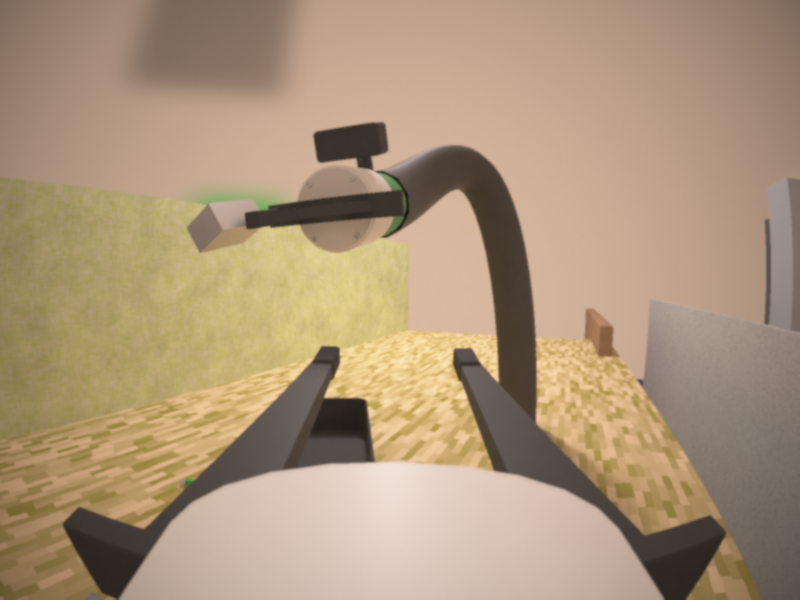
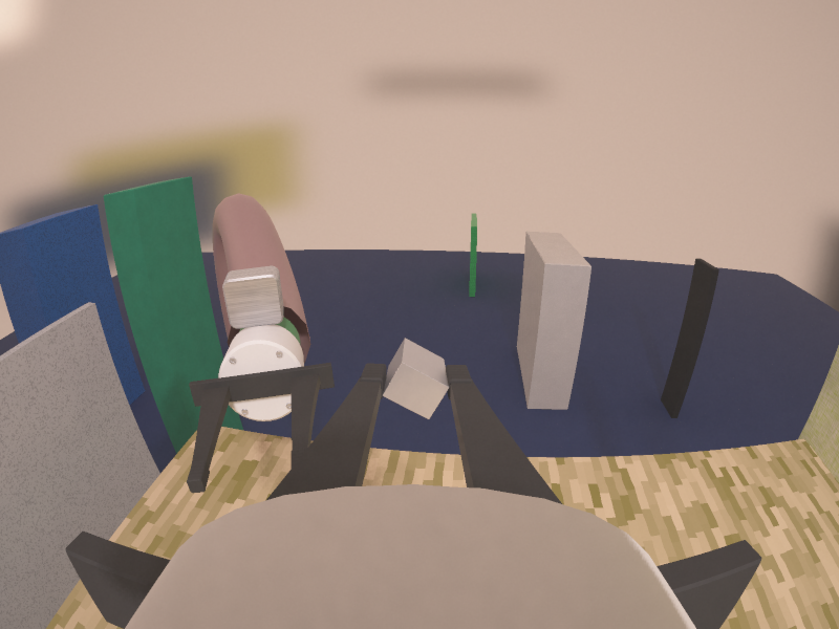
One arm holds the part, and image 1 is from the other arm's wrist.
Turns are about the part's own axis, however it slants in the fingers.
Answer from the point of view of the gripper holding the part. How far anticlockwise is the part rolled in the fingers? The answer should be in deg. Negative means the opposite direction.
-29
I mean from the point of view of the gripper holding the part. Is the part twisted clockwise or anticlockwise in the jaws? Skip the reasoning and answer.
Clockwise
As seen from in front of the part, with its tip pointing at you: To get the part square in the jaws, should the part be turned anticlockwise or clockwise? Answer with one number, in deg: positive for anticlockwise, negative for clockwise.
-29
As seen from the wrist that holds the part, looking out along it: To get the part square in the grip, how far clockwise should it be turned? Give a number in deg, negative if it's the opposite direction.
-29
